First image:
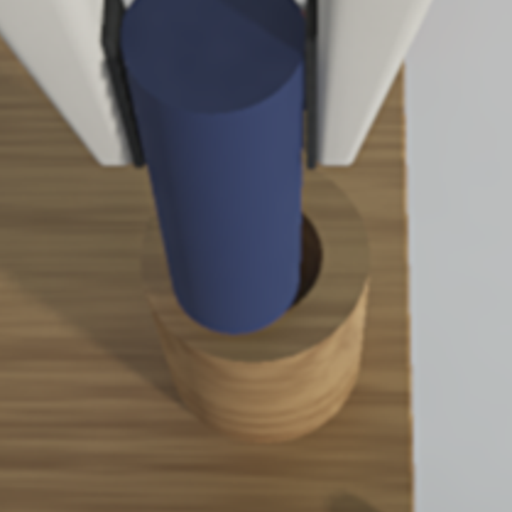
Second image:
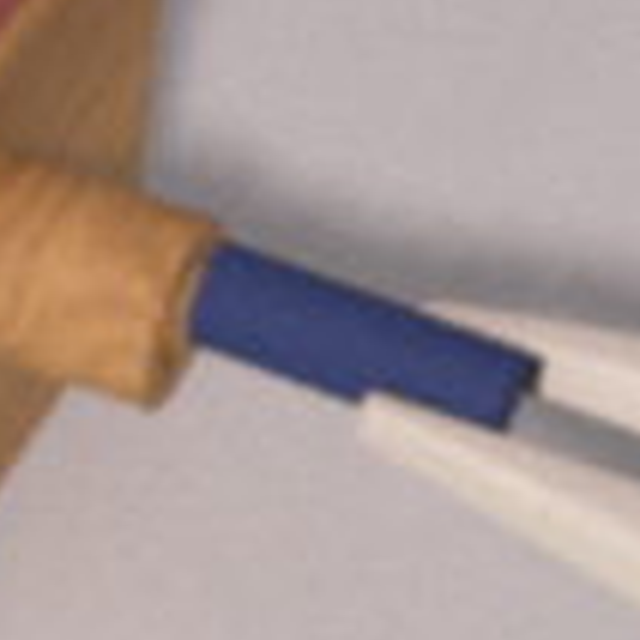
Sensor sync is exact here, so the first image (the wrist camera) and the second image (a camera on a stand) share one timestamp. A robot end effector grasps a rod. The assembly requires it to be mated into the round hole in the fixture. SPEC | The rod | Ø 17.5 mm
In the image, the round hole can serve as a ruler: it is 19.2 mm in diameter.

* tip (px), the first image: (235, 275)
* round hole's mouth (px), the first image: (254, 255)
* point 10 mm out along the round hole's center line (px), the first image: (251, 220)
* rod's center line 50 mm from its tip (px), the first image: (214, 40)
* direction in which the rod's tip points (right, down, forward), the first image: [-0.01, 0.33, 0.95]
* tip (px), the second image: (209, 292)
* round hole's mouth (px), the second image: (185, 316)
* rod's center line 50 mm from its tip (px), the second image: (504, 401)
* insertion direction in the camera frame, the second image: [-0.92, -0.34, 0.22]
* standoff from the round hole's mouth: 3 mm
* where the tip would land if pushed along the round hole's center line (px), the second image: (194, 286)
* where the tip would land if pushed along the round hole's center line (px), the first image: (236, 283)
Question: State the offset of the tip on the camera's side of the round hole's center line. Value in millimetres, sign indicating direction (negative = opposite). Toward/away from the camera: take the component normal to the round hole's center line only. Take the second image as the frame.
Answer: 1
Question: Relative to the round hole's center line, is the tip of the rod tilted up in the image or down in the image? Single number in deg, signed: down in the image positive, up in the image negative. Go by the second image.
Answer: -1
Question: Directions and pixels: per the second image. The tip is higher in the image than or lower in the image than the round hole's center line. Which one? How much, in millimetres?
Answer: higher, 5 mm
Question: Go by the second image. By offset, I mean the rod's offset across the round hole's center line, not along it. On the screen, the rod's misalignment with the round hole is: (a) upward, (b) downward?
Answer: (a) upward
